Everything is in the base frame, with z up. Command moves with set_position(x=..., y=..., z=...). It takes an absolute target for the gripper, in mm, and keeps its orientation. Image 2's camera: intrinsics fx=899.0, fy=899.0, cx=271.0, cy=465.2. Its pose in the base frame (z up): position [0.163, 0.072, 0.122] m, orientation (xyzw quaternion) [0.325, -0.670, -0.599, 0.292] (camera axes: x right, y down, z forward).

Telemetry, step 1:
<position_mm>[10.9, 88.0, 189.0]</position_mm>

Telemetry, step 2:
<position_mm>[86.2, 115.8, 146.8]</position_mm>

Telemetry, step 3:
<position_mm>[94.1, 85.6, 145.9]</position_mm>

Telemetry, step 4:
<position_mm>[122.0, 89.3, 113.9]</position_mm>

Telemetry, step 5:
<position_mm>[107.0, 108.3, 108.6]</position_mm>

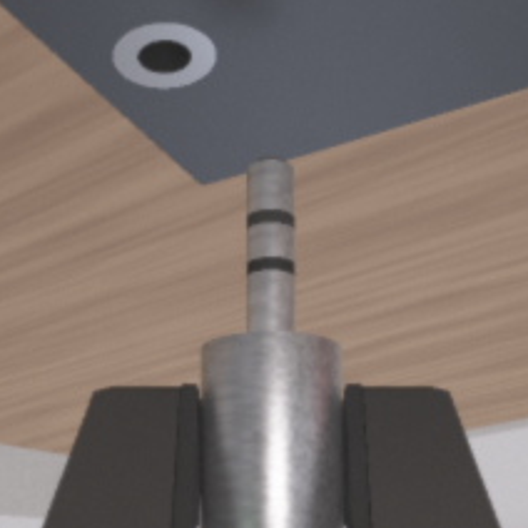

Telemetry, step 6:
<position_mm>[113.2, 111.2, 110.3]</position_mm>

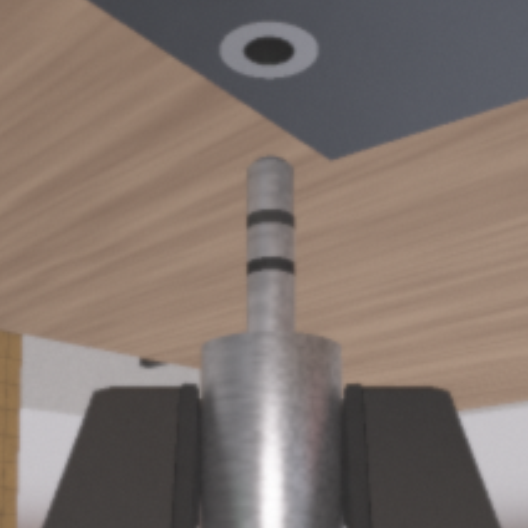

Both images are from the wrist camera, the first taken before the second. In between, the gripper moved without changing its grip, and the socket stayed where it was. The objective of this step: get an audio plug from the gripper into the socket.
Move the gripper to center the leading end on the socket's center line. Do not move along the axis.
set_position(x=113.3, y=111.2, z=110.3)
